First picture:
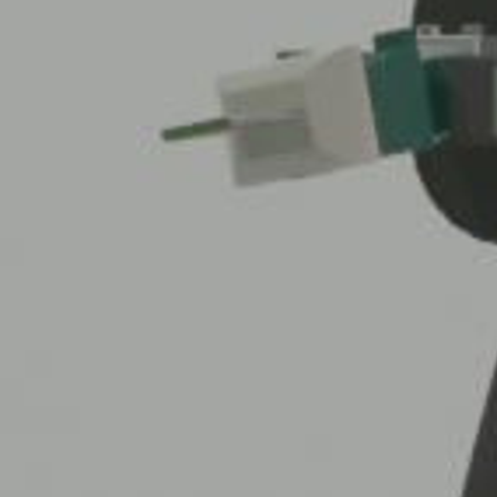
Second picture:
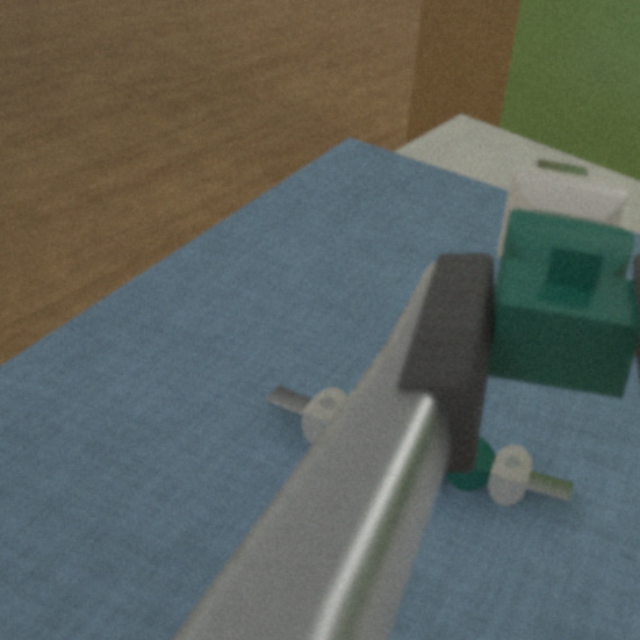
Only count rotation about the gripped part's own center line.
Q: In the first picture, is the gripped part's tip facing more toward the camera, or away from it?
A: Toward

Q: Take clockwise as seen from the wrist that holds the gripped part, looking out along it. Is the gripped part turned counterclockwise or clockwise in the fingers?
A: Clockwise

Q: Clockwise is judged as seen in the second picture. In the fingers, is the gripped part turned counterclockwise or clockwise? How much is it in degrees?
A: Clockwise, 11.2°
